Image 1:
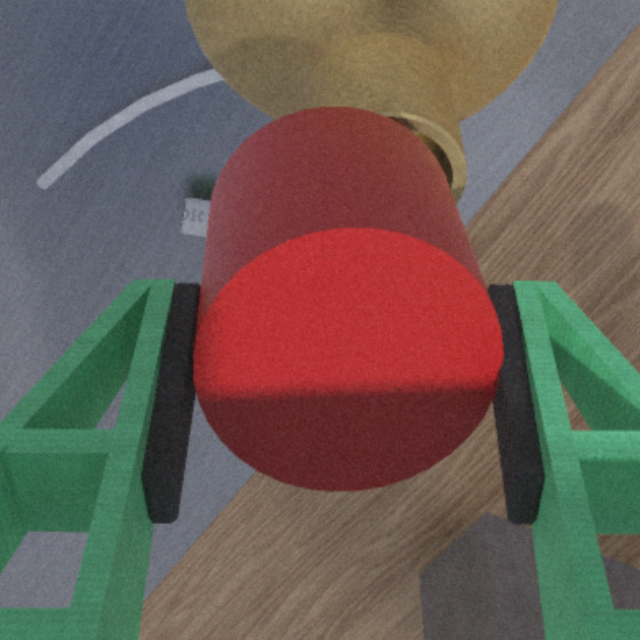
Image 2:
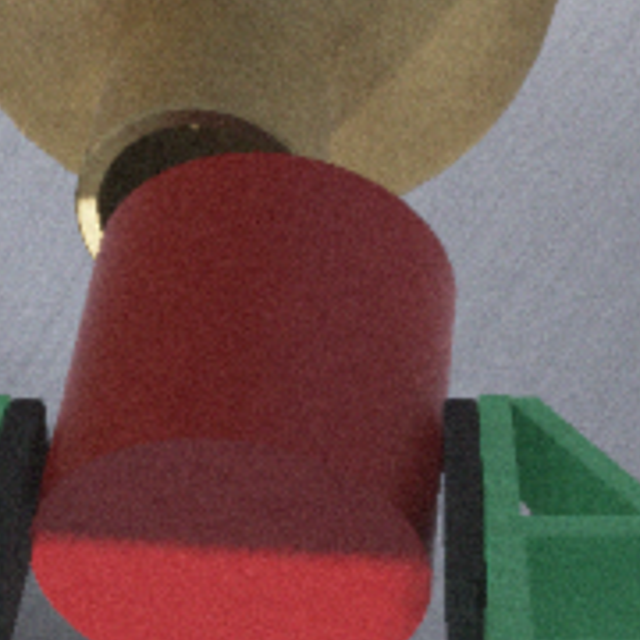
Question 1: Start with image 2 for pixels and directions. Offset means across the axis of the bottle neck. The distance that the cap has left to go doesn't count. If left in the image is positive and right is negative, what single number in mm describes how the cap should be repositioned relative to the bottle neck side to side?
+5.3 mm
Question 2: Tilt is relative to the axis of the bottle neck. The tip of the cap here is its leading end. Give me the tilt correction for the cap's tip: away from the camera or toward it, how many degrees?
Away from the camera, 13°
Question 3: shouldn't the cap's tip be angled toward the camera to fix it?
no
